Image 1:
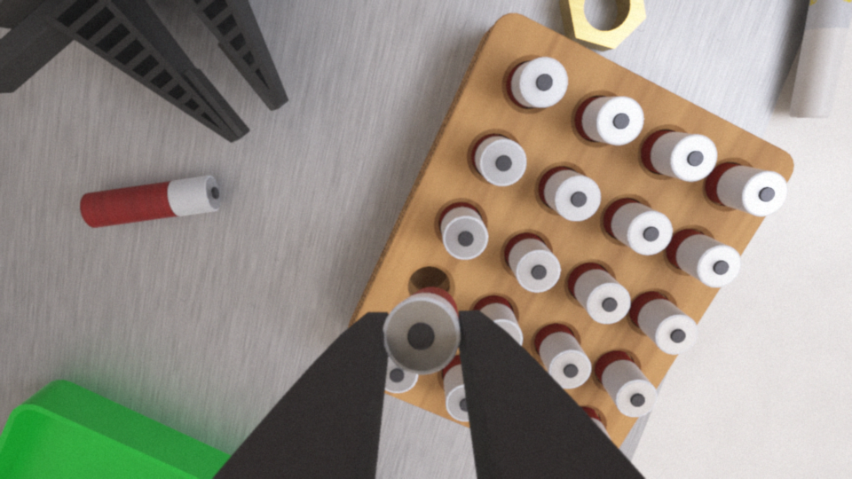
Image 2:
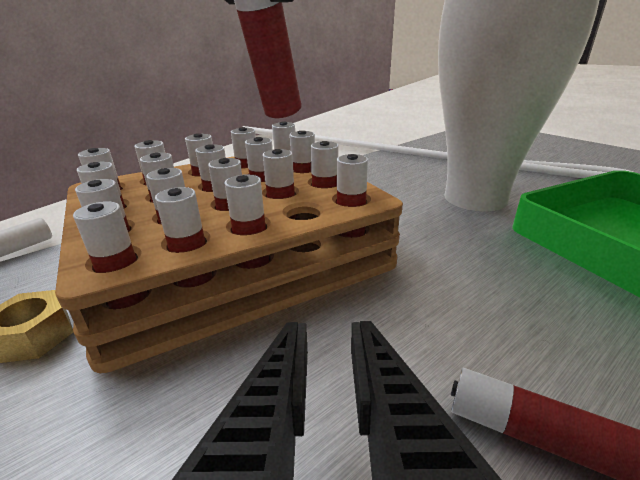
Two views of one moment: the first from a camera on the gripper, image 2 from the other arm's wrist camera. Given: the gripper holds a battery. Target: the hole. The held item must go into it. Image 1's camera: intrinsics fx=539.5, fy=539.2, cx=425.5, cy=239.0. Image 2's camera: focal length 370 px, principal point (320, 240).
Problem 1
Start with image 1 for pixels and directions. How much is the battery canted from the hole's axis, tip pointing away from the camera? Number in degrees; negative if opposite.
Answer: 17

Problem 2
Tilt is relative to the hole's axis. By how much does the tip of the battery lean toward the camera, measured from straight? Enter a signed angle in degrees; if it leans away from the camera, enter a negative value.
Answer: -17°

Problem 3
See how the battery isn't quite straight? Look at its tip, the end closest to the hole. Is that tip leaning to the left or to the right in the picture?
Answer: Right

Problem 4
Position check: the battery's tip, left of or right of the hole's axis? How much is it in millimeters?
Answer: Right, 0.5 mm

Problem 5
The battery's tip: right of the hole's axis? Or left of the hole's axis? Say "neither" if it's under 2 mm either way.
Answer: neither

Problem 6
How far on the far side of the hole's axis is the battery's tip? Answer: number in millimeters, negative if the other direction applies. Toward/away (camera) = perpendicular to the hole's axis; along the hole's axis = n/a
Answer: -8.9

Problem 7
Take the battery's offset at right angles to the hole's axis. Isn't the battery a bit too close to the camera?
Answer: Yes
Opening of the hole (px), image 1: (429, 288)
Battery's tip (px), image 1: (431, 312)
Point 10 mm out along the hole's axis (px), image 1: (429, 297)
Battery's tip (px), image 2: (283, 109)
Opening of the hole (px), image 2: (303, 210)
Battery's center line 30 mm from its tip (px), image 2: (262, 21)
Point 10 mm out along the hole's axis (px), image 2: (302, 190)
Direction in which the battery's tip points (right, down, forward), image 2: [0.14, 0.68, 0.72]
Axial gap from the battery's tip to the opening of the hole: 46.0 mm
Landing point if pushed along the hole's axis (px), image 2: (290, 218)
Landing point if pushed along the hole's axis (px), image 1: (429, 264)
